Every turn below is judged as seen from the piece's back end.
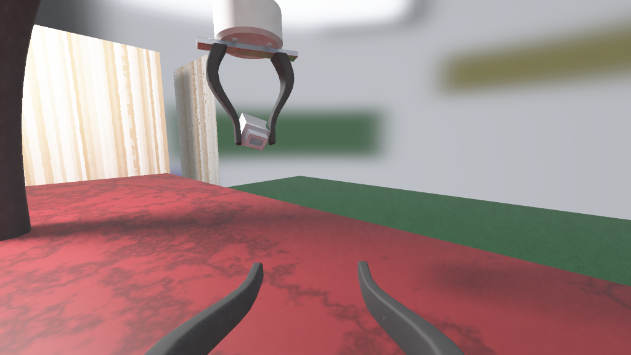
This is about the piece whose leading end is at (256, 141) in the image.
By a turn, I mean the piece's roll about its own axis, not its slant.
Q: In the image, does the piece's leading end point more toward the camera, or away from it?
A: toward

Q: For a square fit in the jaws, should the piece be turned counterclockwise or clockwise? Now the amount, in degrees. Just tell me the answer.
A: 19° clockwise

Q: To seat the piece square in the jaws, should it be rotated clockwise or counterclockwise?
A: clockwise
